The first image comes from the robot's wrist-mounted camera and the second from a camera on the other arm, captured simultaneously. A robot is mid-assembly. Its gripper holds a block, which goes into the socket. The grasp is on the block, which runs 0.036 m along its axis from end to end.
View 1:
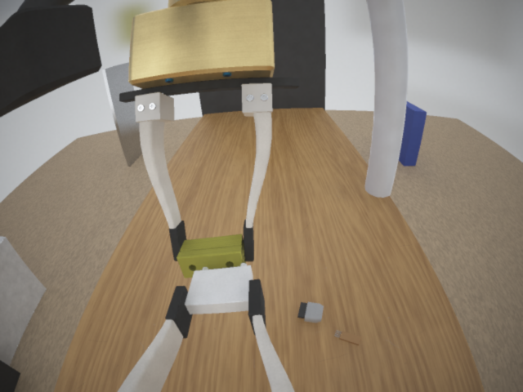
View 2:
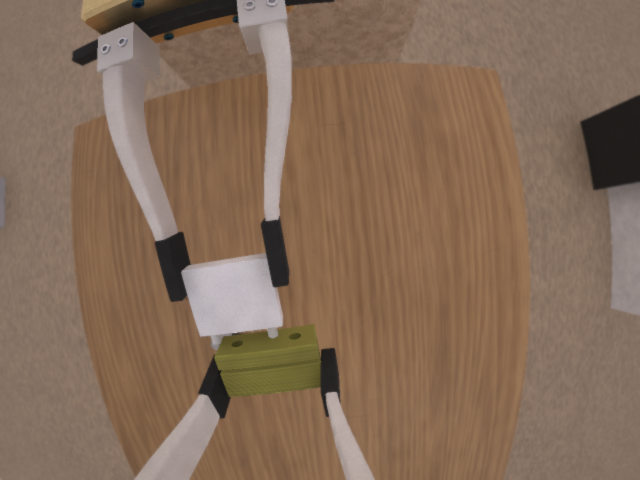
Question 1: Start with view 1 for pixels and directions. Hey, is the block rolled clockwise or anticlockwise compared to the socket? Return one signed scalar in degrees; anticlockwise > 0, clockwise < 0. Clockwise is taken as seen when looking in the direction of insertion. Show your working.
Across its leading end, its midline runs from (202, 269) to (246, 264)
Matched to the socket, that would run from (202, 268) to (246, 264)
So it's rolled about 1° anticlockwise
So: +1

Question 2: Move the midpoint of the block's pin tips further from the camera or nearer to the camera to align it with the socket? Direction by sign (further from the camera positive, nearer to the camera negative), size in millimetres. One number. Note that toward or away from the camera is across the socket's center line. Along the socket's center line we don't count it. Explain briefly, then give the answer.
View 1: leading end at (224, 267), socket at (210, 266)
View 2: leading end at (245, 340), socket at (265, 340)
Let g be the gap along the axis, d the offset away from view 1's camera, and s the offset to the right in view 1
s ≈ 8.7 mm
In view 1 it looks -1.6 mm out along the axis: 0.64 g + 0.76 d - 0.03 s = -1.6
In view 2 it looks 2.0 mm out along the axis: 0.88 g + 0.4 d + 0.27 s = 2.0
Solving: g = 0.7 mm, d = -2.3 mm
So: +2.3

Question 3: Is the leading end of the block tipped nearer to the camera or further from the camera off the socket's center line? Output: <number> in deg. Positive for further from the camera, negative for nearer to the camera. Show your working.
If it were straight, the block would be seen about 40° from end-on
It's seen about 40° from end-on
Its rear end leans 40 - 40 = 0°
So: 0
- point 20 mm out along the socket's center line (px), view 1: (206, 287)
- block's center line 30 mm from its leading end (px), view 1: (219, 301)
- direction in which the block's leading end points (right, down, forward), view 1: [-0.03, -0.39, 0.92]
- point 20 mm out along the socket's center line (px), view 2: (254, 297)
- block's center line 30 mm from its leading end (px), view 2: (228, 274)
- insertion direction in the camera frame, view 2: [0.15, 0.97, 0.21]
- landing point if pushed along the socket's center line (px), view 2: (245, 341)
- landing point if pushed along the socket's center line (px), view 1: (224, 266)
